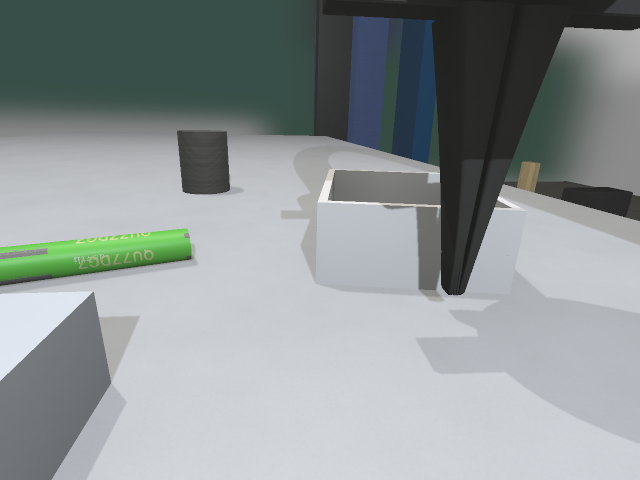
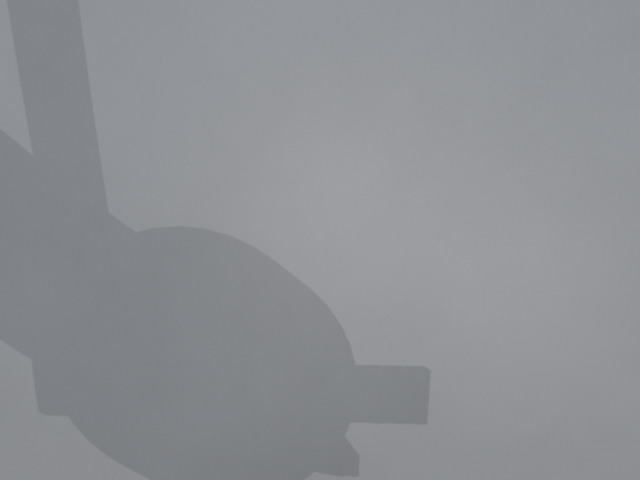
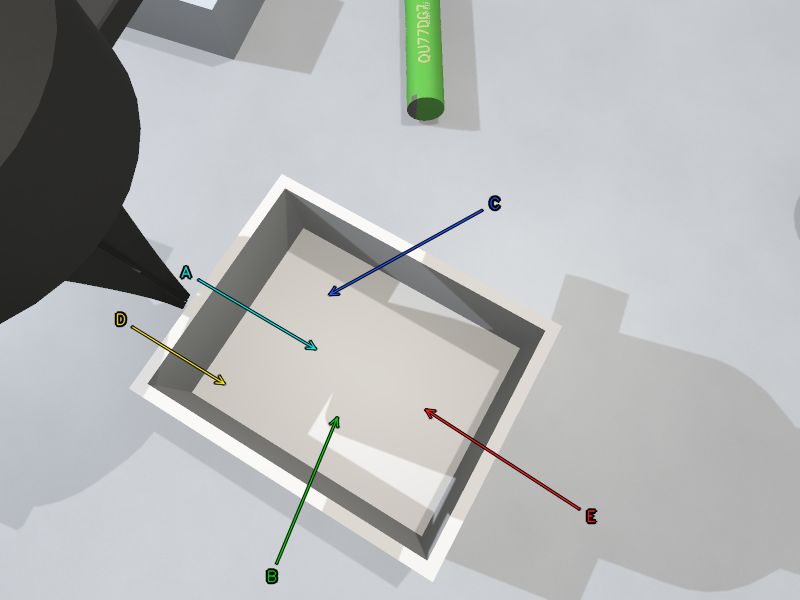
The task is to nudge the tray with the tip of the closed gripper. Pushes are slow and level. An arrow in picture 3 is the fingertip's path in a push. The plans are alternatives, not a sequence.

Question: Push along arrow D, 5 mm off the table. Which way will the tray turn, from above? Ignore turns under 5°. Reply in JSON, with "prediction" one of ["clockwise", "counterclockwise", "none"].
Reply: {"prediction": "counterclockwise"}

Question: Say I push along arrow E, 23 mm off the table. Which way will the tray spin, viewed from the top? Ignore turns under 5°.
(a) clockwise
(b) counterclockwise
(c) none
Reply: c
